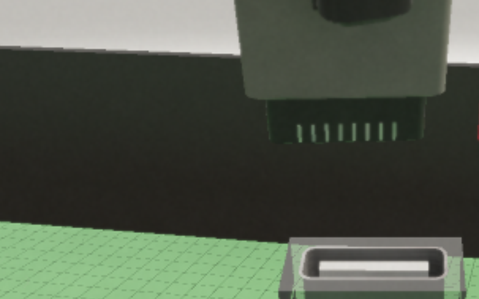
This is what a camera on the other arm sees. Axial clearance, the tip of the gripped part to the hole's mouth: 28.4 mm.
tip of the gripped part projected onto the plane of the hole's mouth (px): (353, 262)
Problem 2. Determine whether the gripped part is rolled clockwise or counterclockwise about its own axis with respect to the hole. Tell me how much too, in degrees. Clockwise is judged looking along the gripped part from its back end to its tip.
5° counterclockwise
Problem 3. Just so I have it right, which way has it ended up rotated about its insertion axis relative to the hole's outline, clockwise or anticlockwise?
Anticlockwise
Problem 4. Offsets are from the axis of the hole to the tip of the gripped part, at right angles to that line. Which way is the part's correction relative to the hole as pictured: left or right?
Right
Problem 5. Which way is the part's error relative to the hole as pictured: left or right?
Left
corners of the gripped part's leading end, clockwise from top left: (271, 115), (420, 112), (424, 141), (268, 145)
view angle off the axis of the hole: 51°
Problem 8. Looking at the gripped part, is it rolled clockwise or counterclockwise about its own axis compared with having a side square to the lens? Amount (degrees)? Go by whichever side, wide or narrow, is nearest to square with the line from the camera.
1° counterclockwise
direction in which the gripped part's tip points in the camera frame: [-0.05, 0.77, 0.64]
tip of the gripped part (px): (346, 128)
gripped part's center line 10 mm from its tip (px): (345, 78)
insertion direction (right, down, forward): [-0.01, 0.86, 0.51]
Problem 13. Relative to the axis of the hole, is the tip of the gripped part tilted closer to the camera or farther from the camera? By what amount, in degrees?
9° farther
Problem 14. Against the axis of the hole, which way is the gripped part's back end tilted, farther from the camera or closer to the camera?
closer
